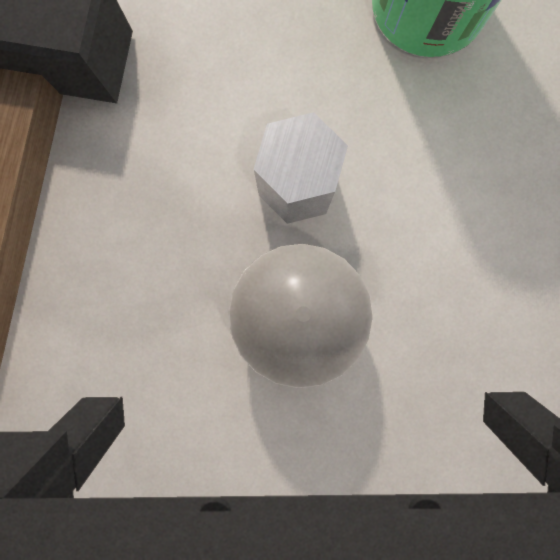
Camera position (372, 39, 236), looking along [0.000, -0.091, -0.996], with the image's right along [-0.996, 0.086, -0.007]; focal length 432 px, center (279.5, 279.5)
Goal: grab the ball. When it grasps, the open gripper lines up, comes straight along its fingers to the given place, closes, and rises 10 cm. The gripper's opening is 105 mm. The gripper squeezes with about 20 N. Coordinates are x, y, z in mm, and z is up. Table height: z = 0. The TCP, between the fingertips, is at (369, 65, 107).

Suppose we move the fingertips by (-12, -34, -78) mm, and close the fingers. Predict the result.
It's held firmly, and lifts cleanly.

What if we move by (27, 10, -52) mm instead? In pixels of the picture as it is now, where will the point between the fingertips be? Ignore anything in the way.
(234, 414)

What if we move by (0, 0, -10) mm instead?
(301, 402)
